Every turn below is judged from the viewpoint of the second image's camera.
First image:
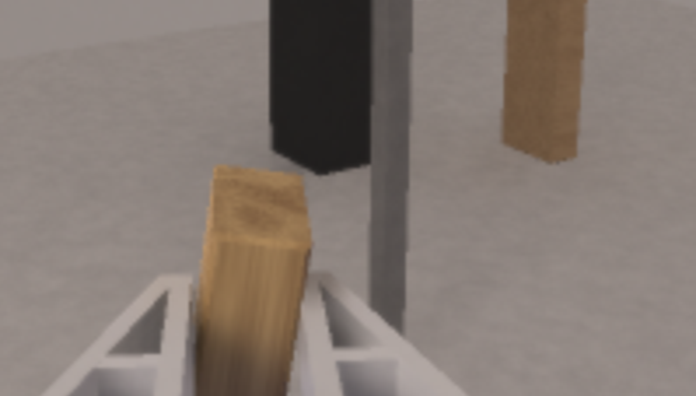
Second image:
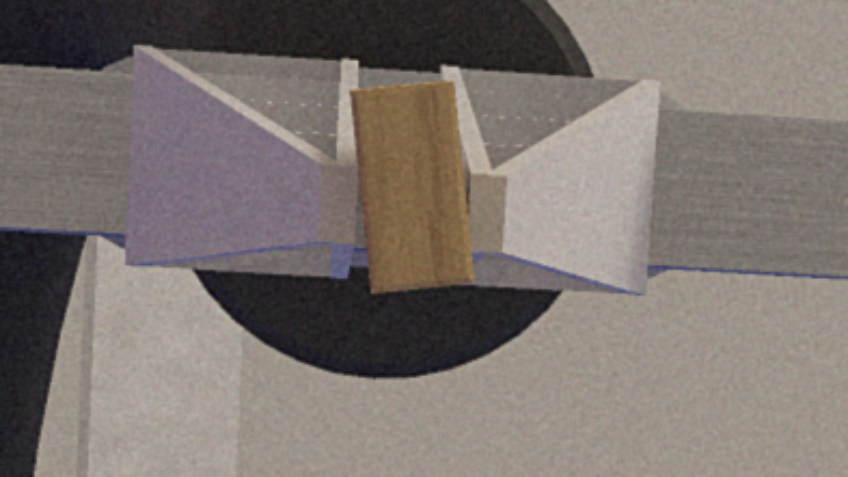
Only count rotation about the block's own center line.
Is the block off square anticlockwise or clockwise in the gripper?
anticlockwise
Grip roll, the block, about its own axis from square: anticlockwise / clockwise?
anticlockwise
